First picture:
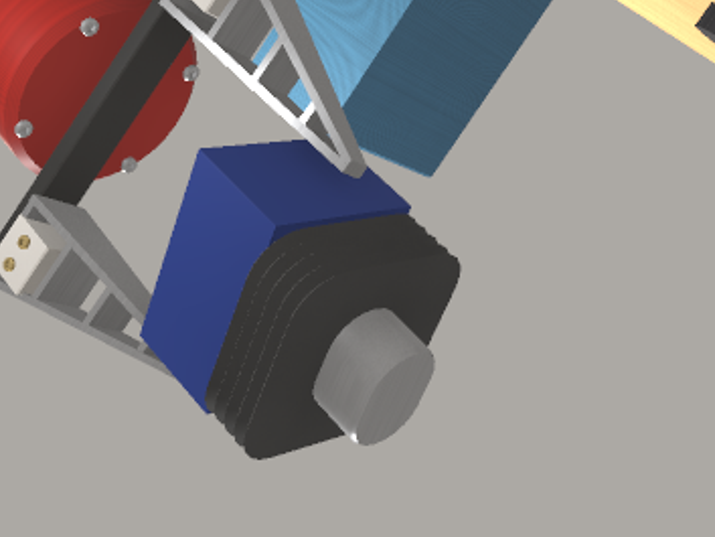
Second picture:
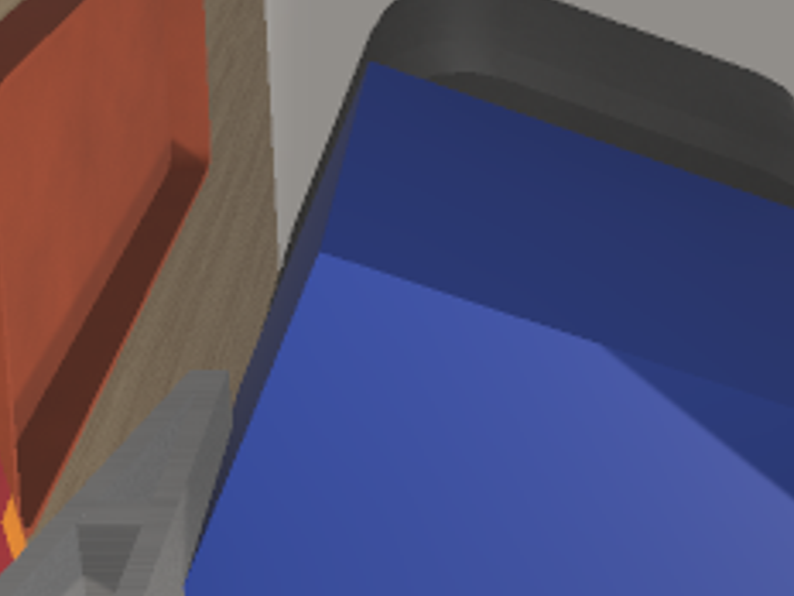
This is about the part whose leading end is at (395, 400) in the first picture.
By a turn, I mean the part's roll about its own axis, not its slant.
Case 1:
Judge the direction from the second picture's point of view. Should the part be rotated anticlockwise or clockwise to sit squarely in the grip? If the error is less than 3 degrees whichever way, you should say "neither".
anticlockwise
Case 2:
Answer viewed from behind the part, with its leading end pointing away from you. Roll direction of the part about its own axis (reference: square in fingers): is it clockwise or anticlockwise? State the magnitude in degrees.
22 degrees clockwise
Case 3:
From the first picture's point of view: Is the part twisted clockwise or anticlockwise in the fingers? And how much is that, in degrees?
22 degrees anticlockwise
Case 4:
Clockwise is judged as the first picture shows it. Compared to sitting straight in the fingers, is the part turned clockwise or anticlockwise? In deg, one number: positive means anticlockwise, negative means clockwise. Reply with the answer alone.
22
